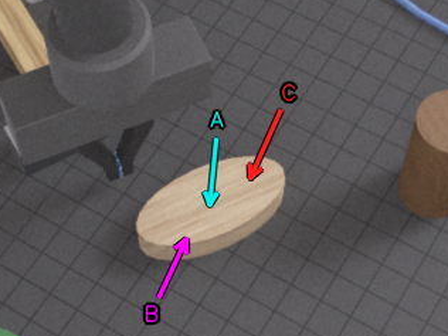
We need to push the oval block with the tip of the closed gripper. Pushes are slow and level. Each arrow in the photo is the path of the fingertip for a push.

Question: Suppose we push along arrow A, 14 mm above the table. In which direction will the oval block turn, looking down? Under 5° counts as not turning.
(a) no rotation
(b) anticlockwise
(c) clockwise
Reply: a
